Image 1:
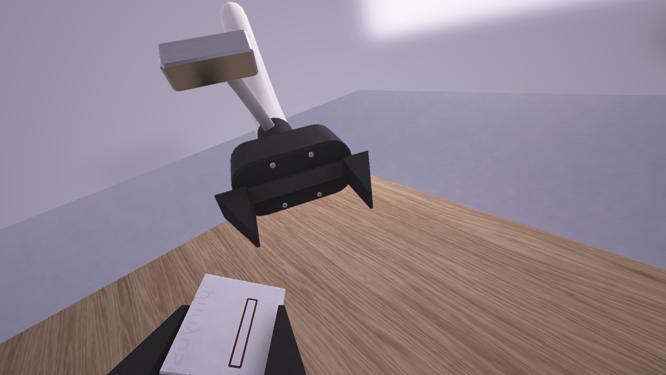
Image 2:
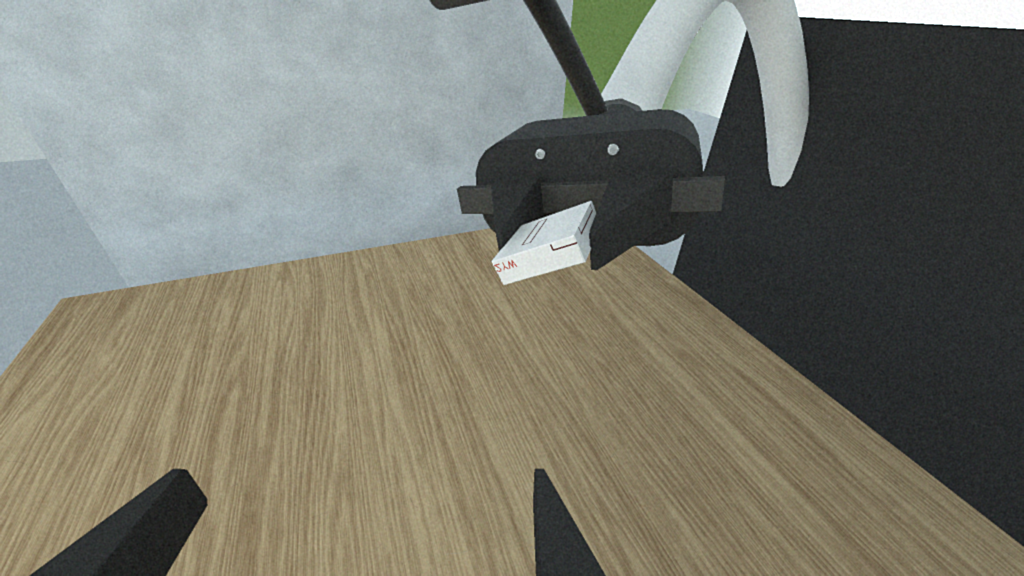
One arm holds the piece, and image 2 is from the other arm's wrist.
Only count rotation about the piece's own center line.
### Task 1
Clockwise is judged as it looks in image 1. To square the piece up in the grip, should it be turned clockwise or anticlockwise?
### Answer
anticlockwise
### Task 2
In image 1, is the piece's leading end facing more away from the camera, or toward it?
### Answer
away
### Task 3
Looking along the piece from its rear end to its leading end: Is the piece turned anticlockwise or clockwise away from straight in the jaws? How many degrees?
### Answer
19 degrees clockwise
